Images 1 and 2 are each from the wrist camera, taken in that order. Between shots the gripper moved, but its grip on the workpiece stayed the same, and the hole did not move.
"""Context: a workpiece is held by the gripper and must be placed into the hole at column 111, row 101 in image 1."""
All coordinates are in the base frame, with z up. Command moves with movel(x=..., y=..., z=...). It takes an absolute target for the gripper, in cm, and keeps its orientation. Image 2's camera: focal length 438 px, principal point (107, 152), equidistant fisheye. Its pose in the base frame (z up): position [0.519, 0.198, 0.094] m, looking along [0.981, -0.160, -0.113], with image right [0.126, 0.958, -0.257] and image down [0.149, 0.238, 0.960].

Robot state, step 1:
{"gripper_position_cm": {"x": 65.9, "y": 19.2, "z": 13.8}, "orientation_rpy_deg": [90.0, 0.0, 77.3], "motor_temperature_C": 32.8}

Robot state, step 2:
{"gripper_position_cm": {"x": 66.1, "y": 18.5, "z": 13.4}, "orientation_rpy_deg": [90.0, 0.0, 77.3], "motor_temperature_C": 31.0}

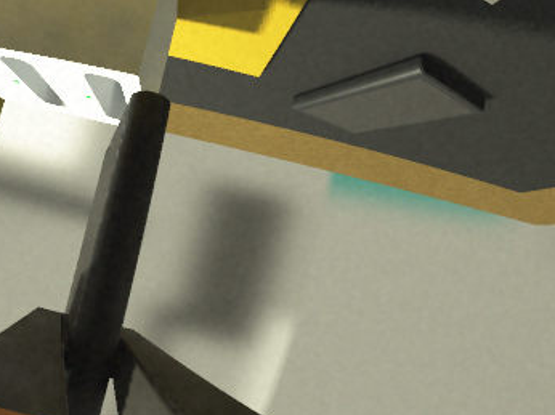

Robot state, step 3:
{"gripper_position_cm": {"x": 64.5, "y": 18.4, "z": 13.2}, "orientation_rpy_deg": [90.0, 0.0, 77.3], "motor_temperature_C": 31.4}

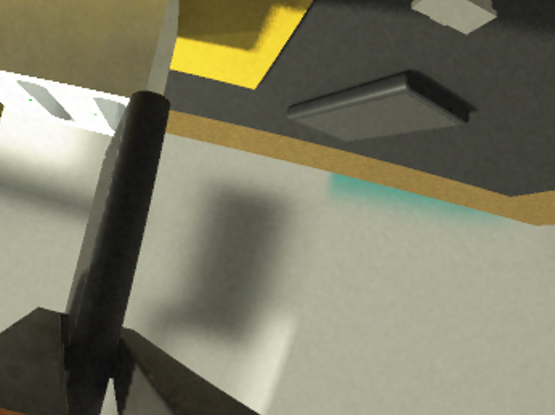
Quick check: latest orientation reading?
[90.0, 0.0, 77.3]
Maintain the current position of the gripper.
movel(x=64.5, y=18.4, z=13.2)
